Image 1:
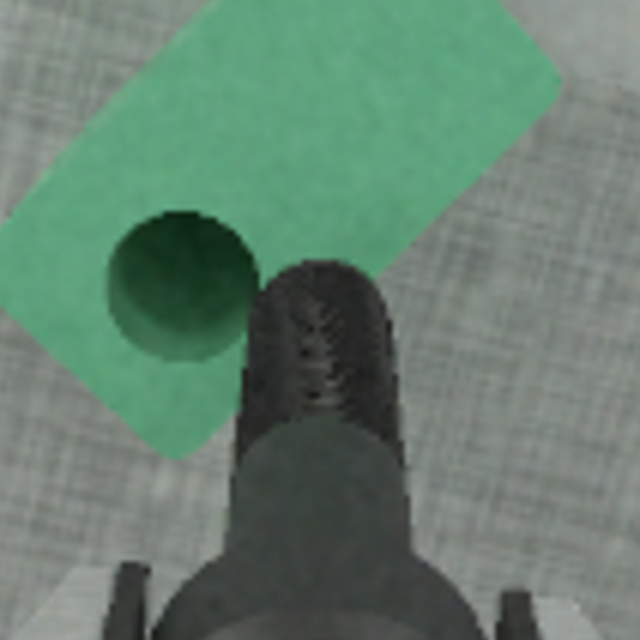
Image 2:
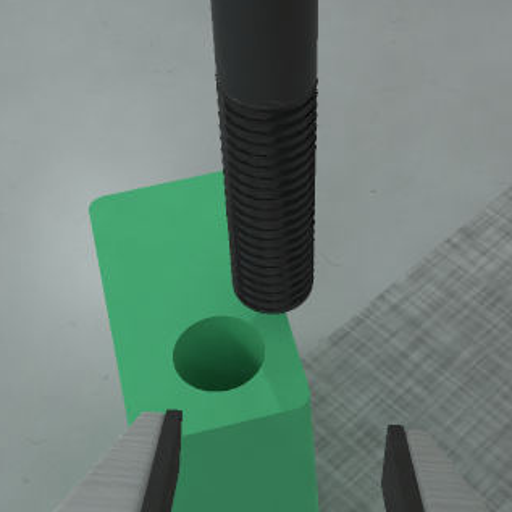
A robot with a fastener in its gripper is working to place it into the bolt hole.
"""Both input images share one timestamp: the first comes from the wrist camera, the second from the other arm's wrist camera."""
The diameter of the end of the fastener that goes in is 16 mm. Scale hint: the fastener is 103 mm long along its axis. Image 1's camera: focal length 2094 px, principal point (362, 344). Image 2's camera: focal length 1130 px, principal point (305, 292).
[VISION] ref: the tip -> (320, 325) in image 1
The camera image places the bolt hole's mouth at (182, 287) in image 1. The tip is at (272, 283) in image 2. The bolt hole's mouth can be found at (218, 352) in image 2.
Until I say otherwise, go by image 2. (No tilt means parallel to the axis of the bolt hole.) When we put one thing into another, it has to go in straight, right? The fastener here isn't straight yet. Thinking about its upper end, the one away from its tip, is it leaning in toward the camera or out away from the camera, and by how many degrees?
In toward the camera, 1.6 degrees.
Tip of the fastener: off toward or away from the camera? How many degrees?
Away, 1.6°
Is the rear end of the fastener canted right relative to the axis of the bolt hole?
yes
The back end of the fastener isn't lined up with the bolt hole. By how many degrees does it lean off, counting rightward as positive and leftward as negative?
+2.6°
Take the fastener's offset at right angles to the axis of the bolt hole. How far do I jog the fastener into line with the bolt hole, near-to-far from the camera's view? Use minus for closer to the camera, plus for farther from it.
-10.2 mm
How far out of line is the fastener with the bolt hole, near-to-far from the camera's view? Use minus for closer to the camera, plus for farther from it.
+10.2 mm
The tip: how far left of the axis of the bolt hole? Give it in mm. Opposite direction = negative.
-12.0
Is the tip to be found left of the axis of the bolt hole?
no
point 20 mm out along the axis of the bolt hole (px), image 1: (168, 330)
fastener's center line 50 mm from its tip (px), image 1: (319, 489)
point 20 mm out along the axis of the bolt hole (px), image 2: (206, 287)
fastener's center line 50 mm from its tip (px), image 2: (267, 87)
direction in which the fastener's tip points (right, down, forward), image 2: [0.00, 0.60, 0.80]
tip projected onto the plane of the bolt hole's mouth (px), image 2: (274, 301)
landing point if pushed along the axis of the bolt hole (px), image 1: (320, 312)
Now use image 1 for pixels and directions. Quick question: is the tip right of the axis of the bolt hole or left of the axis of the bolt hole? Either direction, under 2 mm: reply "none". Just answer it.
right
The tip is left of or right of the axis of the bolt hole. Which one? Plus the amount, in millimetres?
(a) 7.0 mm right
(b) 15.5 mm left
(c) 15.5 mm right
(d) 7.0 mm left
c
